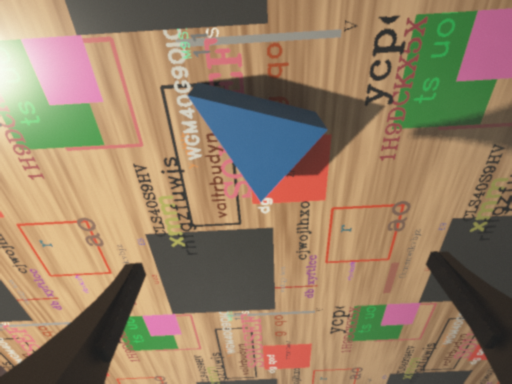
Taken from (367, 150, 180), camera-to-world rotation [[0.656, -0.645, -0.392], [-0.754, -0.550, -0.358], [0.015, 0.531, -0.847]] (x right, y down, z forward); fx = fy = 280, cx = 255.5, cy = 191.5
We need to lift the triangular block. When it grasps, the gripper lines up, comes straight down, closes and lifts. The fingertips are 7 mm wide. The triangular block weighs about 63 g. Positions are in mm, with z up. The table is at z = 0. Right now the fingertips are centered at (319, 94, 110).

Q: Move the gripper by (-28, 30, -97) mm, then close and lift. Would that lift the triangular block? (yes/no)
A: no

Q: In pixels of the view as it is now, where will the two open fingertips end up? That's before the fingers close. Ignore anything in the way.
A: (130, 155) and (283, 149)

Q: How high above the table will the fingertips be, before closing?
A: 13 mm

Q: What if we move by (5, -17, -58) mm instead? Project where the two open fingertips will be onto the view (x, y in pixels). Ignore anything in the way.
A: (211, 195) and (394, 187)

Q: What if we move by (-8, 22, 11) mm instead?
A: (53, 278) and (383, 265)

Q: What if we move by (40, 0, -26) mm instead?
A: (220, 158) and (485, 147)

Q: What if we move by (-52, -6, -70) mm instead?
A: (148, 233) and (301, 227)
